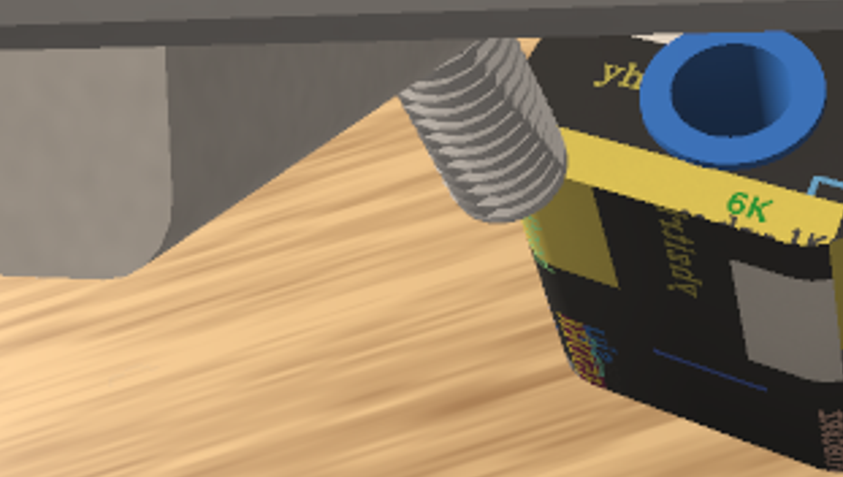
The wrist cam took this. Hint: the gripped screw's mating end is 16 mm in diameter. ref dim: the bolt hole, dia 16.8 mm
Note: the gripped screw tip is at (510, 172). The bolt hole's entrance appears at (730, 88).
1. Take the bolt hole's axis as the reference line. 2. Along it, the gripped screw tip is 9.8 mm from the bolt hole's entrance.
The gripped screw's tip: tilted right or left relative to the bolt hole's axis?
Right

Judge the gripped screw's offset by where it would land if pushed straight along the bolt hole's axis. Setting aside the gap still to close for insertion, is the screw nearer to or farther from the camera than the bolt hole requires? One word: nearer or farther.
nearer

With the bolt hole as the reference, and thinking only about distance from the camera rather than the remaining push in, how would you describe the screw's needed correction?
Further from the camera
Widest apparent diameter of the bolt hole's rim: 123 px
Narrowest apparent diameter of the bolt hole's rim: 93 px
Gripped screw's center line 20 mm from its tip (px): (460, 72)
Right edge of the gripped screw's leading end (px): (564, 156)
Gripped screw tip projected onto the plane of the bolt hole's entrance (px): (525, 219)
